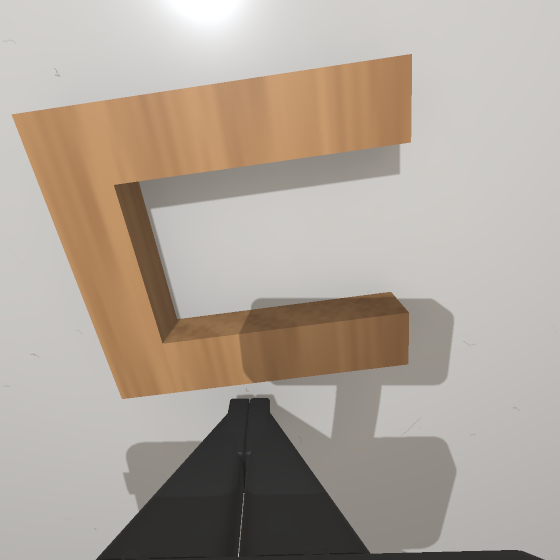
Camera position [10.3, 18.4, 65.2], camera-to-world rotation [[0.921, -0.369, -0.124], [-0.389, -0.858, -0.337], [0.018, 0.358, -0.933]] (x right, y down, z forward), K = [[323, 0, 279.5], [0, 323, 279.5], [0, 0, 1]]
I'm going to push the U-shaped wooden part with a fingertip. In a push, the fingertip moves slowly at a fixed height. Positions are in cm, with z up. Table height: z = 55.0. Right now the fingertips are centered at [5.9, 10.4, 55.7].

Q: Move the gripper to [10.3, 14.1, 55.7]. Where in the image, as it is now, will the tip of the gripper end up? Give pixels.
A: [326, 290]

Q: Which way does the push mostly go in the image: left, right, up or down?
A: up

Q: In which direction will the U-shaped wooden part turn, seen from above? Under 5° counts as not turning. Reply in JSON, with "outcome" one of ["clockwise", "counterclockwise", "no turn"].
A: {"outcome": "counterclockwise"}
